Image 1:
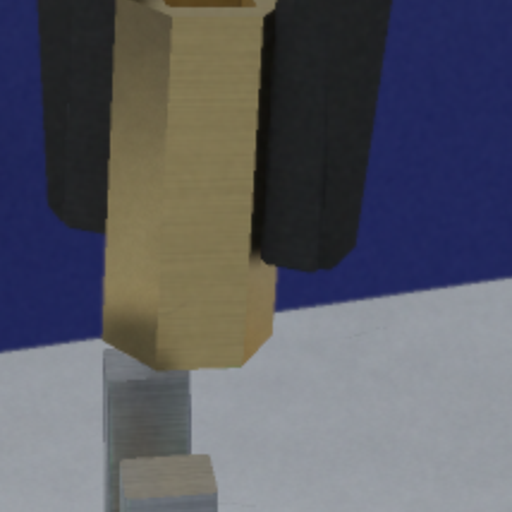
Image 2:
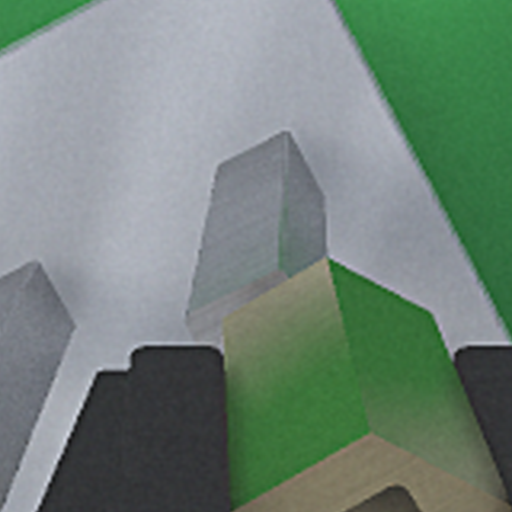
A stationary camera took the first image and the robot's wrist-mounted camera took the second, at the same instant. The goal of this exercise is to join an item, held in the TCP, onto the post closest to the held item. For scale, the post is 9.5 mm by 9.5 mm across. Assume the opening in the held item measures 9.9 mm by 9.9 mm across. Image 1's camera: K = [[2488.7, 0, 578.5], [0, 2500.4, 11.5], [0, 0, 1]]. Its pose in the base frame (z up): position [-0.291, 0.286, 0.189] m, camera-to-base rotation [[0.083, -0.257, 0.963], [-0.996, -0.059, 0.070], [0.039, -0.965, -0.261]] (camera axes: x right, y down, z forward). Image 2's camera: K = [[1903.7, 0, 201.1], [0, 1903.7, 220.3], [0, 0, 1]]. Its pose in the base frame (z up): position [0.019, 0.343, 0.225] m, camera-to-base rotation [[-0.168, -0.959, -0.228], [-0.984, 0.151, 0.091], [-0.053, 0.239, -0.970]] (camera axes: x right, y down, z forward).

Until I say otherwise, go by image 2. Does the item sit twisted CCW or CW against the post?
It sits twisted 3° CCW.

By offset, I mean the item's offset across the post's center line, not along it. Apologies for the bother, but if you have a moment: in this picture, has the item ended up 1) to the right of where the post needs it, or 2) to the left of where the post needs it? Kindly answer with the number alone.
1

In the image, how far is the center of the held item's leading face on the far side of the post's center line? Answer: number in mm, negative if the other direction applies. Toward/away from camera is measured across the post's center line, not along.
1.2

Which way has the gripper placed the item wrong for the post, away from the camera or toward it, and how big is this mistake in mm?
Away from the camera, 1.2 mm.
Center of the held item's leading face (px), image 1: (188, 339)
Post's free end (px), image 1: (146, 362)
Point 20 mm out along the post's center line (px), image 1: (145, 198)
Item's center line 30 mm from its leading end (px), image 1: (200, 89)
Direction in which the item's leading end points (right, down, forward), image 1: [-0.09, 0.96, 0.27]
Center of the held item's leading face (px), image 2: (327, 371)
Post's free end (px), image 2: (258, 340)
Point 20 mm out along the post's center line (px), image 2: (251, 423)
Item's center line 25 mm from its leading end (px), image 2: (351, 486)
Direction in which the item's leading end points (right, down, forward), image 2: [0.00, -0.24, 0.97]
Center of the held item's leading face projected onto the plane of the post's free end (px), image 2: (327, 356)
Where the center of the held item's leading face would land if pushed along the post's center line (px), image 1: (188, 373)

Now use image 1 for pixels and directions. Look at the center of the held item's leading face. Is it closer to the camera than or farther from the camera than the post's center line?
Closer

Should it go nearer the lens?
No
